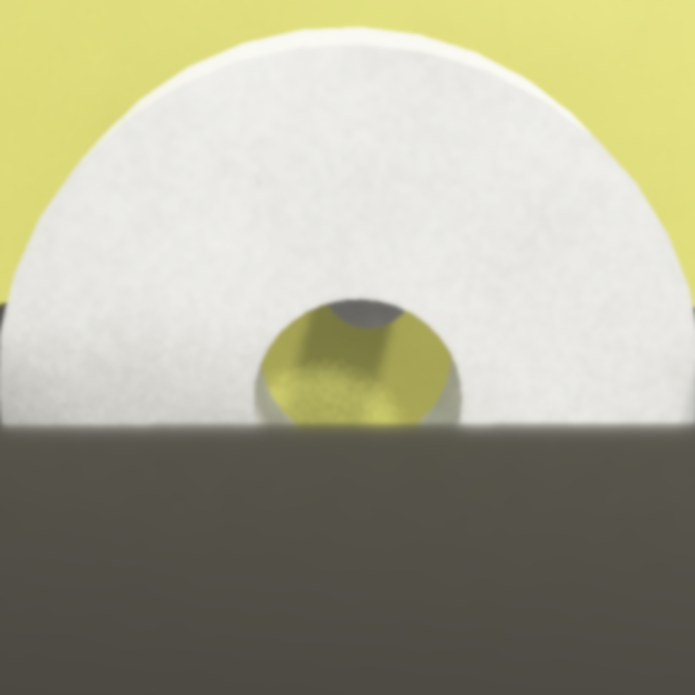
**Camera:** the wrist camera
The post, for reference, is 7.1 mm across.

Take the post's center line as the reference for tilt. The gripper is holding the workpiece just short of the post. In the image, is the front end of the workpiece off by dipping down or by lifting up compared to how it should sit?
up
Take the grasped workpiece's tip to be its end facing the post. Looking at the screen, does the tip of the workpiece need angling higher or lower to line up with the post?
Lower
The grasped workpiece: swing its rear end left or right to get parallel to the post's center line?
Left
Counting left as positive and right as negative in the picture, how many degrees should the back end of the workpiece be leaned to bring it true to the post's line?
1.5°
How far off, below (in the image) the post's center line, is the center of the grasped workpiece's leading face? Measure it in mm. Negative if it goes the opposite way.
5
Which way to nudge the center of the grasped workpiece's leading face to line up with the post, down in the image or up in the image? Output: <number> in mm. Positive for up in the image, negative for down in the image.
5
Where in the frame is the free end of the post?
[368, 283]
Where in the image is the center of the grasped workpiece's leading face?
[356, 354]
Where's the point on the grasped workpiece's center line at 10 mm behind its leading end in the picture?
[358, 388]
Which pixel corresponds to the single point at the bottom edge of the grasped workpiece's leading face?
[366, 646]
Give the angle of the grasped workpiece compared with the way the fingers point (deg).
0.5 degrees
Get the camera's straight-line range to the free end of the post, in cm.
14.3 cm
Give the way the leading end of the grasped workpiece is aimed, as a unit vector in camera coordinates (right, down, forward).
[-0.13, -0.30, 0.94]
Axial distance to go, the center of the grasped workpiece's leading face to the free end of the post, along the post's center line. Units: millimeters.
Hard to tell when looking along the axis: probably 0 to 8 mm. A look from the side would settle it.
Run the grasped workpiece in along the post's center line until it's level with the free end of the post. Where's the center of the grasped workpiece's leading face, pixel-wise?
[356, 350]
